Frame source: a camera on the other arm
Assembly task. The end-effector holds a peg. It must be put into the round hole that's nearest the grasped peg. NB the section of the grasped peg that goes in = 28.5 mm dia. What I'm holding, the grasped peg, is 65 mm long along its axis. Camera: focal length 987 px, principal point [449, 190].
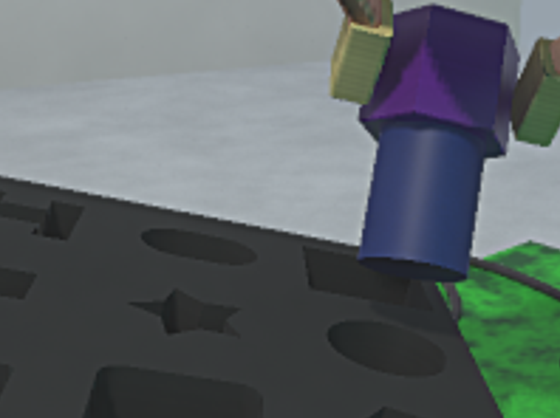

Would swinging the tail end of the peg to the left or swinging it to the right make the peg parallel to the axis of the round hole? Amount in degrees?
Right, 6 degrees

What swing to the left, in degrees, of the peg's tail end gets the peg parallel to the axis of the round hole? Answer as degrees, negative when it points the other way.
-6

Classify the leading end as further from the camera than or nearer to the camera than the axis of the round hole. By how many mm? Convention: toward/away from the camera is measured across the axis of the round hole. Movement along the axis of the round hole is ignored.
Further, 12 mm

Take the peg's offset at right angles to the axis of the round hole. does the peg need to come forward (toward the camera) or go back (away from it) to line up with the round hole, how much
forward, 12 mm

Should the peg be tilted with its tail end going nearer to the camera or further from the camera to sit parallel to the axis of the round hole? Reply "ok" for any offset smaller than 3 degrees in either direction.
Nearer

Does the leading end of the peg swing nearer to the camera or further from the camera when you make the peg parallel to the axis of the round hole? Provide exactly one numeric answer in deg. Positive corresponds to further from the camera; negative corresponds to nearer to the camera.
+27

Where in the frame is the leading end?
[412, 270]

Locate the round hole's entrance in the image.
[387, 347]

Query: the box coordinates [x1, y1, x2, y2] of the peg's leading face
[357, 256, 467, 282]

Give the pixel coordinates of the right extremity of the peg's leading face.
[467, 278]

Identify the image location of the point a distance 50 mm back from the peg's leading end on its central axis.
[441, 87]

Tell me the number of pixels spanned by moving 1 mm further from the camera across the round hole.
1.6

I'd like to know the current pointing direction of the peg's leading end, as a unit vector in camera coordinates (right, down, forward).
[-0.15, 0.96, -0.25]

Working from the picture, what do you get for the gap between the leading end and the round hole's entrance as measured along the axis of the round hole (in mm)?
17 mm

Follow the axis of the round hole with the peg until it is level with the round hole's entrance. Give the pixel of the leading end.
[395, 330]
